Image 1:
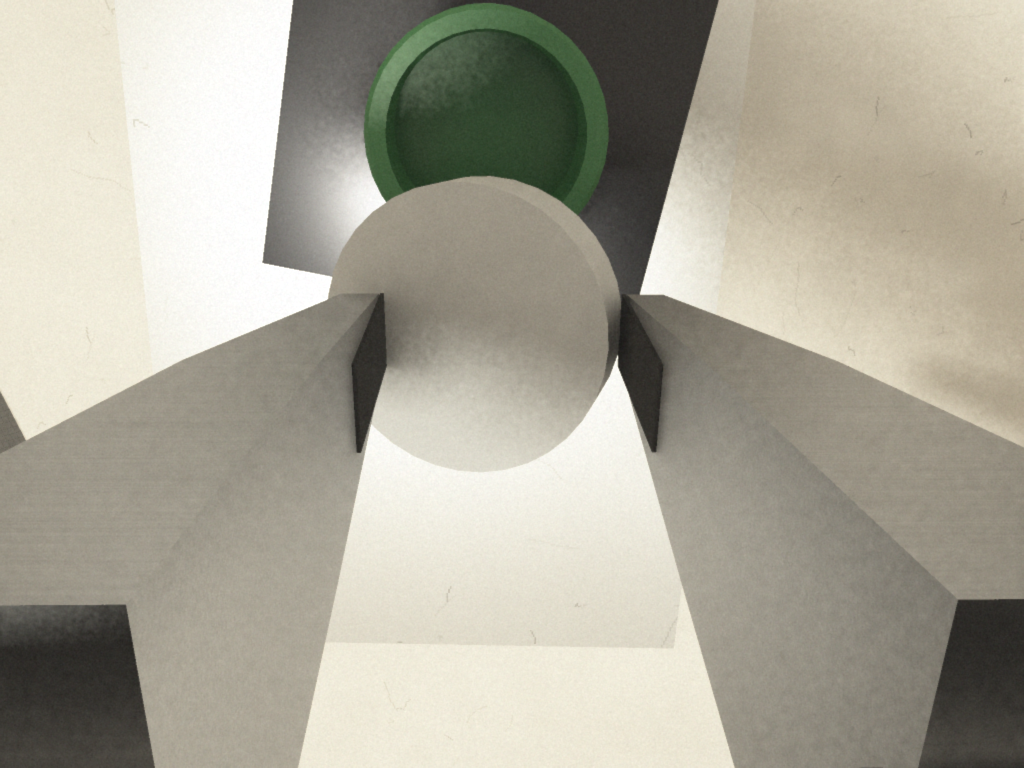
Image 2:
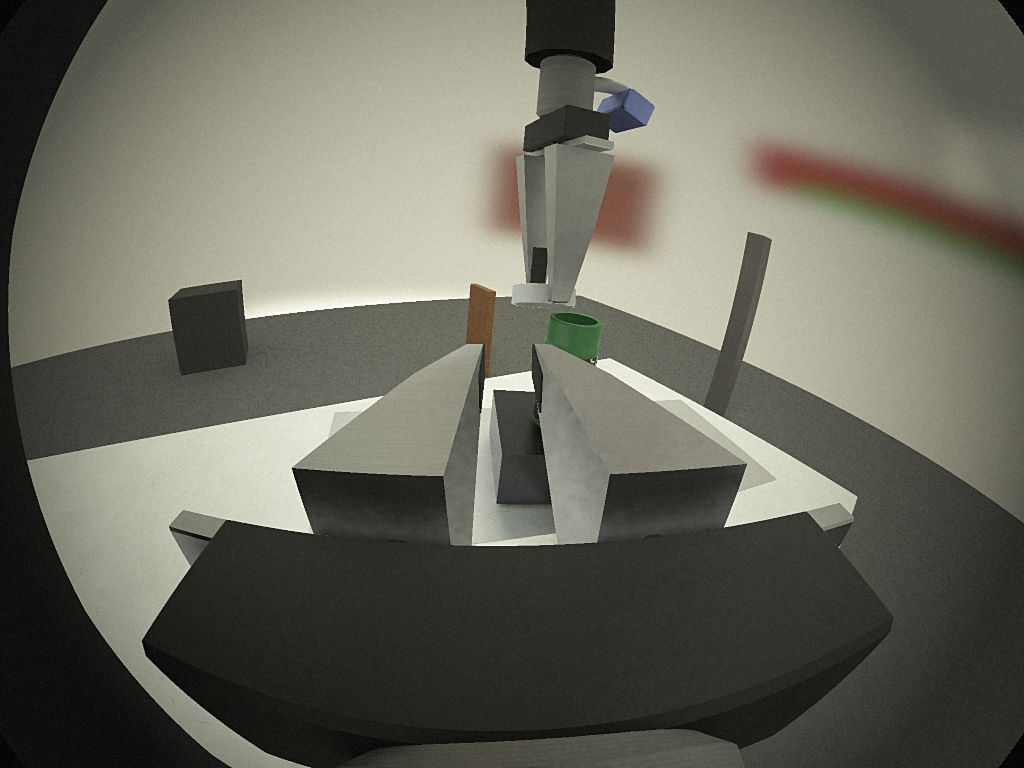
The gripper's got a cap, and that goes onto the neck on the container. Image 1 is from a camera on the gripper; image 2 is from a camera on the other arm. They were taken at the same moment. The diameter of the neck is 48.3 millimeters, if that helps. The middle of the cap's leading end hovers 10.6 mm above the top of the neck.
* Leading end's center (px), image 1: (486, 316)
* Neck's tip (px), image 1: (486, 137)
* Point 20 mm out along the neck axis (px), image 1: (486, 146)
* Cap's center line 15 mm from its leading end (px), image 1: (461, 333)
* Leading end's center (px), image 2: (543, 305)
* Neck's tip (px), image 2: (576, 318)
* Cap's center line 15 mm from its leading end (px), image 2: (544, 288)
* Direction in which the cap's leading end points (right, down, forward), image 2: [-0.06, 0.99, 0.12]
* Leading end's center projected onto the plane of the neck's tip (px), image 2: (541, 317)
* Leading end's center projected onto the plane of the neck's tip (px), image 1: (486, 302)
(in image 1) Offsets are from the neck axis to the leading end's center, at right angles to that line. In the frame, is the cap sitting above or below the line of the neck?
Below
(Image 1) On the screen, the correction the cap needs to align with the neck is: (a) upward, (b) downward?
(a) upward
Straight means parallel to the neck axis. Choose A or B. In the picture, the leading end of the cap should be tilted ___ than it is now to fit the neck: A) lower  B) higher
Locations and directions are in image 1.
B
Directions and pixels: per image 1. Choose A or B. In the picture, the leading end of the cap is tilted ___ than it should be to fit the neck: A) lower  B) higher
A
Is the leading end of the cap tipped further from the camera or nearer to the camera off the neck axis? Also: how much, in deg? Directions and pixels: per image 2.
Nearer, 17 degrees
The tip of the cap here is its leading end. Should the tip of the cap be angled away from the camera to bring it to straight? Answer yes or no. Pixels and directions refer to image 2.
yes
